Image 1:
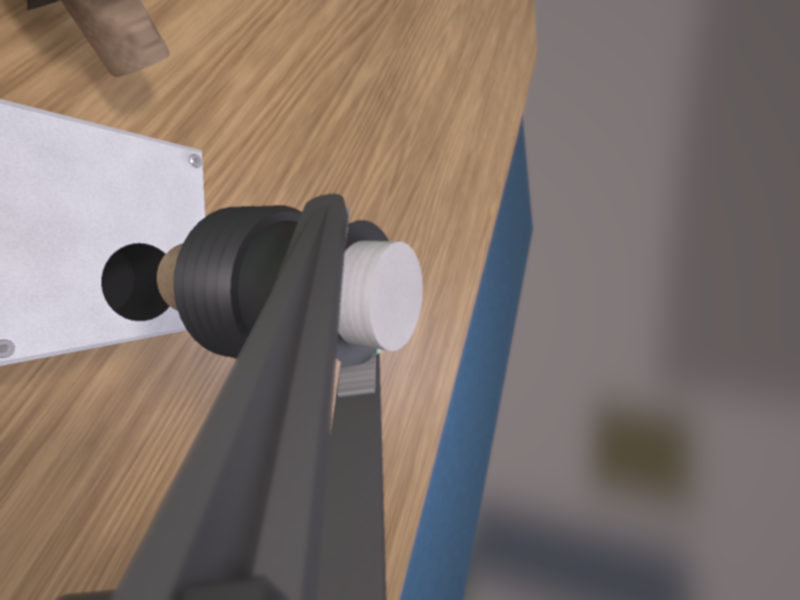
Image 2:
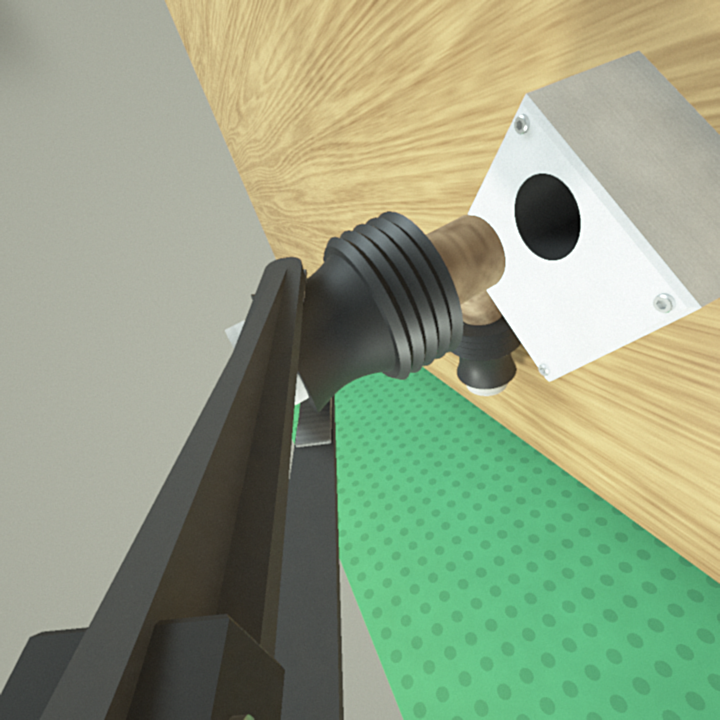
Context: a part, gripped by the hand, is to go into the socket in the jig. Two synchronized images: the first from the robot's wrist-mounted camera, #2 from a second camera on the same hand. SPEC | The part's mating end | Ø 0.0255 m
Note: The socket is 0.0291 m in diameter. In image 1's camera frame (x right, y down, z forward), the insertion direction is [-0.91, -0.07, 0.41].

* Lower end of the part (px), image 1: (190, 278)
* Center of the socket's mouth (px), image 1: (142, 282)
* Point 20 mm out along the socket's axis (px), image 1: (179, 285)
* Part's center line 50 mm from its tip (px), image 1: (298, 287)
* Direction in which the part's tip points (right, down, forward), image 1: [-0.88, -0.09, 0.46]
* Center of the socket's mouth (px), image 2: (544, 219)
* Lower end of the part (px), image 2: (479, 250)
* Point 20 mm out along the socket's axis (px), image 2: (496, 241)
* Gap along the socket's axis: 25.3 mm
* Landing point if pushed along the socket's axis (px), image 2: (539, 222)
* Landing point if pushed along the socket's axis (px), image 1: (143, 275)
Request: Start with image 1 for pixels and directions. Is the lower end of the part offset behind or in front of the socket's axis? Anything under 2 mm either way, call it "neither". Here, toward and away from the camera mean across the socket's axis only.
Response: neither
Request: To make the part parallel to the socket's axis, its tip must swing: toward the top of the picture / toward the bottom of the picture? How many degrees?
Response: Down, 1 degree
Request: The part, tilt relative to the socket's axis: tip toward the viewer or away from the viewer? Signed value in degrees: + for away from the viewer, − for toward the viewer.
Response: 4
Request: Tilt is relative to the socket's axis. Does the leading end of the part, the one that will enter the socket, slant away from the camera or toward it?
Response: away
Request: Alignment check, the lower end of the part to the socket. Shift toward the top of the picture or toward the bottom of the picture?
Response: Down
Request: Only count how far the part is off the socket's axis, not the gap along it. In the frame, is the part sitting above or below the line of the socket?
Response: Above
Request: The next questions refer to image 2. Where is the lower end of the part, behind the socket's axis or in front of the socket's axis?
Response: Behind
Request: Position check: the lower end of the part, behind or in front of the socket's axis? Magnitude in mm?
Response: Behind, 2.7 mm
